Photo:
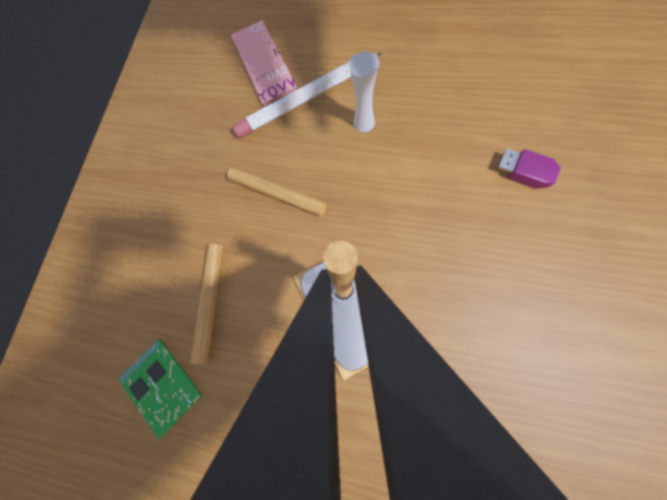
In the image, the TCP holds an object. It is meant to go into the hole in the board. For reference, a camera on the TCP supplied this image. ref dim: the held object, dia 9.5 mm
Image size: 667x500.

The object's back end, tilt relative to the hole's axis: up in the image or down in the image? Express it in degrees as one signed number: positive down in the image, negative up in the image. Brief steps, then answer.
Tip at (343, 288)
50 mm back along its center line: (341, 272)
If it were straight, that would be at (343, 273)
The difference has a component of 1.0 px up in the image
At about 2.69 px/mm, that's 1.0 / 2.69 = 0.4 mm
Its back end leans asin(0.4 / 50) = 0° that way
Answer: 0
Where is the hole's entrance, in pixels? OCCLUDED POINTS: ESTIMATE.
(343, 289)
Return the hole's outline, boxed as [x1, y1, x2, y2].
[332, 278, 353, 300]
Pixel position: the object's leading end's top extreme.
(343, 279)
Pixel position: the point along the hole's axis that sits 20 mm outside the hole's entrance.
(343, 285)
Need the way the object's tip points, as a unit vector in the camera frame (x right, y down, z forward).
[0.04, 0.28, 0.96]
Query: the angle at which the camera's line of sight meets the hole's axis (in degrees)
6°
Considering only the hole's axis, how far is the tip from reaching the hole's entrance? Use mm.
Can't tell exactly from nearly end-on: probably 0 to 13 mm. A side view would settle it.
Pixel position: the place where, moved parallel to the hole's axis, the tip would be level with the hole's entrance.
(343, 289)
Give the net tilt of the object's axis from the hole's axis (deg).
1°
